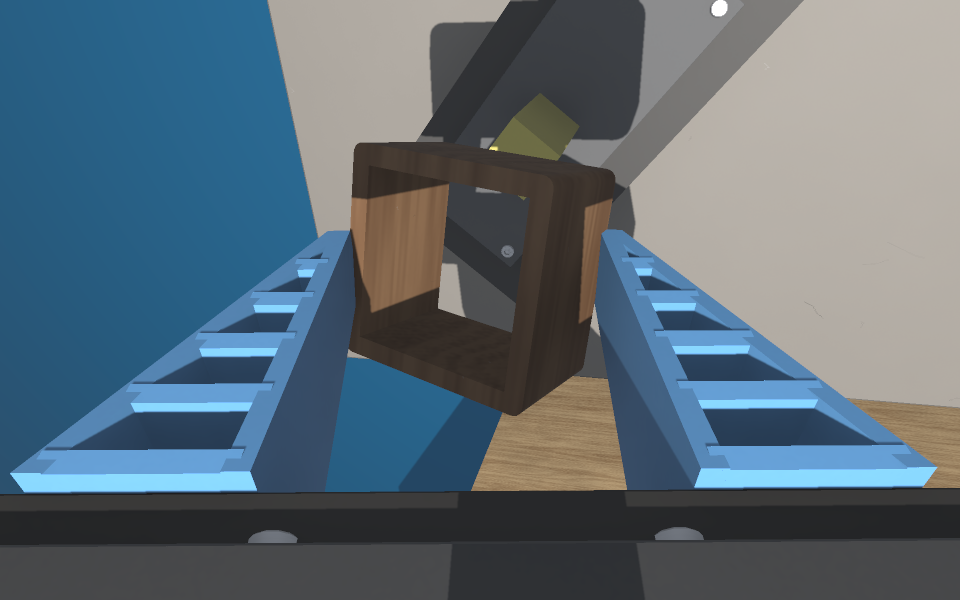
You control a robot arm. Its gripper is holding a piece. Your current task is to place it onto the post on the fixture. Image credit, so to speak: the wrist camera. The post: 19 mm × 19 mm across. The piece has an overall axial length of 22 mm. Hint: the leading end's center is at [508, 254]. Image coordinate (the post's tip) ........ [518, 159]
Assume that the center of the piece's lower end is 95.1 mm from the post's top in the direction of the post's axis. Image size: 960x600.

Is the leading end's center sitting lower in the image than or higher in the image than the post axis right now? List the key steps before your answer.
Leading end at [508, 254], post at [518, 159]
Gap along the axis ≈ 95.1 mm
Pushed straight on, it lands at [582, 131]
Its miss has a component of 33.0 px toward the top of the picture
Scale that way ≈ 3.21 px/mm
Offset = 33.0 / 3.21 = 10.3 mm
Final answer: Higher
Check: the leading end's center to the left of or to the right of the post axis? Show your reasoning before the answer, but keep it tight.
Leading end at [508, 254], post at [518, 159]
Gap along the axis ≈ 95.1 mm
Pushed straight on, it lands at [582, 131]
Its miss has a component of 62.2 px to the right
Scale that way ≈ 3.19 px/mm
Offset = 62.2 / 3.19 = 19.5 mm
Final answer: Right
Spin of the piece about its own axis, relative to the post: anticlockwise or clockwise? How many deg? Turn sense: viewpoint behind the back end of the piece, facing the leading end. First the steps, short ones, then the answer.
Across its leading end, its midline runs from [497, 344] to [521, 154]
Matched to the post, that would run from [455, 315] to [571, 182]
So it's rolled about 35° anticlockwise
Final answer: Anticlockwise, 35 deg
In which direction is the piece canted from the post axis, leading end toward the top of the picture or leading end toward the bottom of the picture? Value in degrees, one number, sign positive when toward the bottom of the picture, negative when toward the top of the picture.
12
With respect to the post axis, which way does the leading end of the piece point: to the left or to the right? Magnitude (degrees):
Right, 17 deg
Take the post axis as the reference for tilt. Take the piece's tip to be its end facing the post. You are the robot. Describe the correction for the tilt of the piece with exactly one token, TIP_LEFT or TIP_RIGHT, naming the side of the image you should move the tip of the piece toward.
TIP_LEFT
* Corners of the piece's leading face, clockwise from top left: [438, 140], [618, 170], [582, 374], [423, 319]
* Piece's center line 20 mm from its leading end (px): [441, 273]
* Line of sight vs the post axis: 20 deg
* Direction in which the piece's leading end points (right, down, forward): [0.54, -0.20, 0.81]
